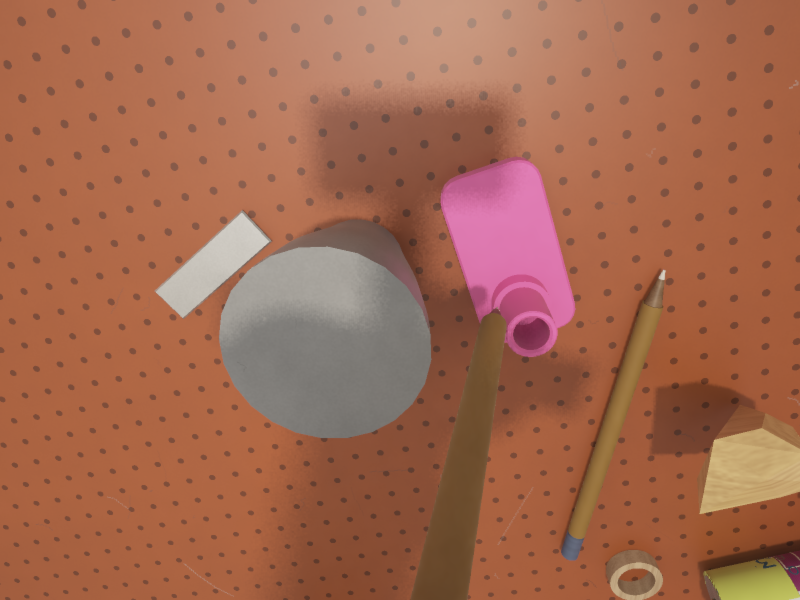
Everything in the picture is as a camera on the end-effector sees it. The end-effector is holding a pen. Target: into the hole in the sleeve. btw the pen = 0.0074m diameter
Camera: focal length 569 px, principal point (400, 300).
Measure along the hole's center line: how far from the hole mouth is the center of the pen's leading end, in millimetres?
2.3 mm

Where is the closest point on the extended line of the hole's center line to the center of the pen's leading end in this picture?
(533, 338)

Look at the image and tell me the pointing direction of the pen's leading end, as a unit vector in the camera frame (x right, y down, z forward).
[0.23, -0.35, 0.91]

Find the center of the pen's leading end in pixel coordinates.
(496, 307)

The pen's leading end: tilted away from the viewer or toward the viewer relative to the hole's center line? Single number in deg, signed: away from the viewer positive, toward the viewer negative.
+4

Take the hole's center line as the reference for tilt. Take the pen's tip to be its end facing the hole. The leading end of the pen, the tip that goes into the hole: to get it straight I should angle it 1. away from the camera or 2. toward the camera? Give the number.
2

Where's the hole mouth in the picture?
(531, 334)

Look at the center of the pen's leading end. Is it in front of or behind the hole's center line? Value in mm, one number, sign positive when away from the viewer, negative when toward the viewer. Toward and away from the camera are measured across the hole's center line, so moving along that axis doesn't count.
-13.1

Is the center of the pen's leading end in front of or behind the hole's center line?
In front

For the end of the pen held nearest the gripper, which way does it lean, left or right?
left

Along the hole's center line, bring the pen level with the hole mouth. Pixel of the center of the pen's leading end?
(496, 305)
